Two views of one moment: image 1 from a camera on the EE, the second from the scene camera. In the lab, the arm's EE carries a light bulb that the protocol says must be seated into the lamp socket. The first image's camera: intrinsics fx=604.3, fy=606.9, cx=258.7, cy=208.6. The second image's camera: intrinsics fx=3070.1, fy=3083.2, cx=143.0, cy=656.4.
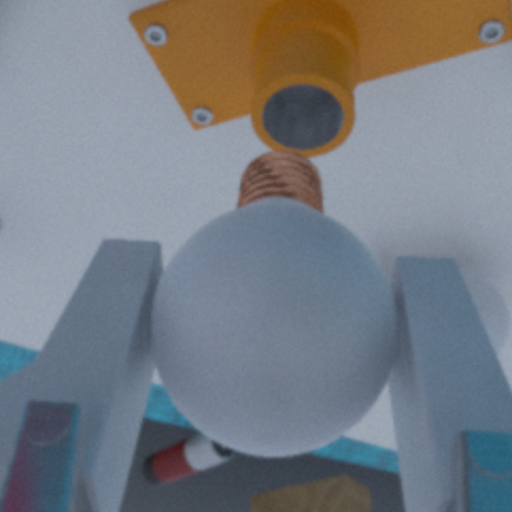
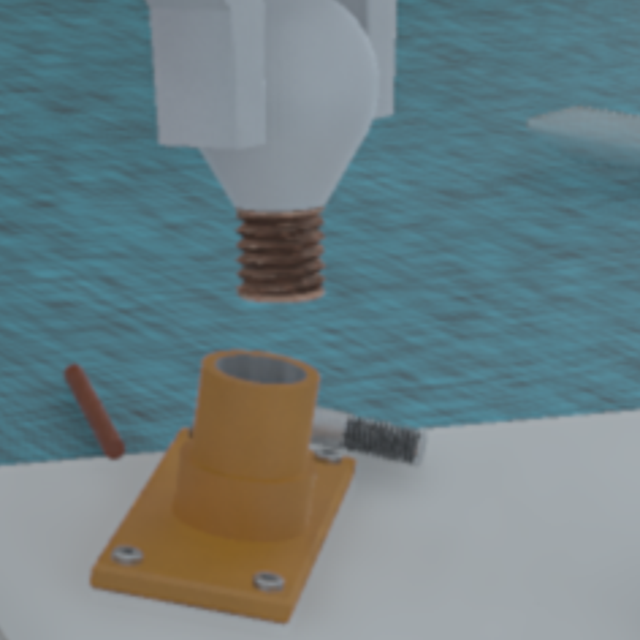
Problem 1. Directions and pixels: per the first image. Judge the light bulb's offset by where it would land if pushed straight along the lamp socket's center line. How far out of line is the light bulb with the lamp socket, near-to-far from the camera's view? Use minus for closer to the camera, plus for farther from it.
+4.1 mm
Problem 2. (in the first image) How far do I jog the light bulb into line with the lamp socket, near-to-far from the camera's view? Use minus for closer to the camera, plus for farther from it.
-4.1 mm
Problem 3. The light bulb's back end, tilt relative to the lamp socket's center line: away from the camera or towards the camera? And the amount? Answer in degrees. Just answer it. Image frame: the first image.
Towards, 10.4 degrees
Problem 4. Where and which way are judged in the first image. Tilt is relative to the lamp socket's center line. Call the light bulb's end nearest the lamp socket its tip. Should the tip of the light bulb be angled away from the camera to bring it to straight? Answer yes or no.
no
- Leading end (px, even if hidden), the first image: [281, 184]
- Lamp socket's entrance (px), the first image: [302, 118]
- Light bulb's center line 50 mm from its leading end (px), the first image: [269, 387]
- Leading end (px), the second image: [281, 295]
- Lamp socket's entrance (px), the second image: [261, 369]
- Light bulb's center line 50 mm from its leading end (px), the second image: [277, 22]
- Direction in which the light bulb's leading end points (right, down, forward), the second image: [0.03, 0.96, 0.29]
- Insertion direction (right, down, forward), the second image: [-0.12, 0.92, 0.38]
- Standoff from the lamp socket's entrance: 16.3 mm
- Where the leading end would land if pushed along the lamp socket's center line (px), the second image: [269, 378]
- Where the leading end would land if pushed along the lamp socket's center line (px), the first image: [284, 132]
